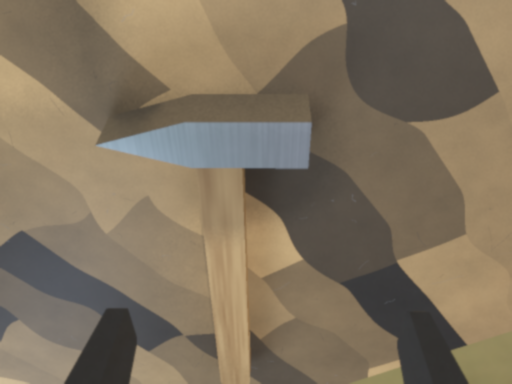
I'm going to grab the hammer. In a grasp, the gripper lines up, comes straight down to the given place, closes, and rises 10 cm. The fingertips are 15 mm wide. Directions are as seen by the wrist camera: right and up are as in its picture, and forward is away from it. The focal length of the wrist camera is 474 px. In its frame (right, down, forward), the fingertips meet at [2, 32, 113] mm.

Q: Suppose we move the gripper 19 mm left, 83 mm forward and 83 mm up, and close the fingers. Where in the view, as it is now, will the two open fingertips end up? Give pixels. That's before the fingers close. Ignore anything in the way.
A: [139, 68] and [294, 68]

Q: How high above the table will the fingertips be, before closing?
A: 10 mm

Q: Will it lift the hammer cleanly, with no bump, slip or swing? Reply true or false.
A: false
